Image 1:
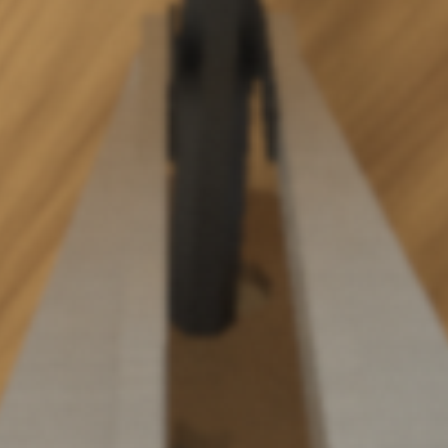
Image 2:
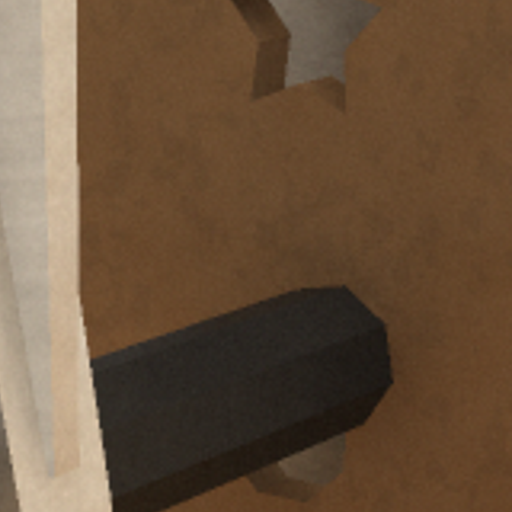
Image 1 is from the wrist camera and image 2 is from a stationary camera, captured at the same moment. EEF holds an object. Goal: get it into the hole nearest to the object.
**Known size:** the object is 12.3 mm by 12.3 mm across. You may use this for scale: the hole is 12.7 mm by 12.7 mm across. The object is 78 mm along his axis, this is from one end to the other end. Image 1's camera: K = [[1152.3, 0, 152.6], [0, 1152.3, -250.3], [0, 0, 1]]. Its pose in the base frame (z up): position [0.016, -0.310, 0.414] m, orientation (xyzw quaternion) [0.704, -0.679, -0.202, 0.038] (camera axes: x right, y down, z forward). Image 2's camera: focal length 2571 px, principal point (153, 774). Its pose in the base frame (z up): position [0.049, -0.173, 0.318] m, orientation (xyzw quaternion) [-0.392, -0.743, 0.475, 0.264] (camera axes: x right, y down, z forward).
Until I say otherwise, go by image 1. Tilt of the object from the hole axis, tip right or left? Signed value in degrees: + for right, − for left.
-2
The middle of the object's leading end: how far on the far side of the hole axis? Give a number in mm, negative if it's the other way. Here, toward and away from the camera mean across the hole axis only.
-7
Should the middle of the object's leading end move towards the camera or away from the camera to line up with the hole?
away
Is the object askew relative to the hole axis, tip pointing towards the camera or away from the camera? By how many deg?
0 degrees
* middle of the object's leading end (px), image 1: (201, 310)
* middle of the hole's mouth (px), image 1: (236, 285)
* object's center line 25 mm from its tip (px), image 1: (208, 194)
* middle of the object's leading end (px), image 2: (330, 356)
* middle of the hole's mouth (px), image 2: (284, 430)
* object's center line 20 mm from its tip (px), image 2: (200, 406)
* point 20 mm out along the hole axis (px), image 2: (162, 484)
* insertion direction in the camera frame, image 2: [0.55, -0.33, 0.76]
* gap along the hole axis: 1 mm
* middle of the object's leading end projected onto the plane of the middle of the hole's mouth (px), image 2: (335, 354)
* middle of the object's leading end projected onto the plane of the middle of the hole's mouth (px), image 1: (201, 314)
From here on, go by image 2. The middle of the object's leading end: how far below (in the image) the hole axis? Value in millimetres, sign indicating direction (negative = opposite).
-4
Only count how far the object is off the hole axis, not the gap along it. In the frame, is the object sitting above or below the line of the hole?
Above
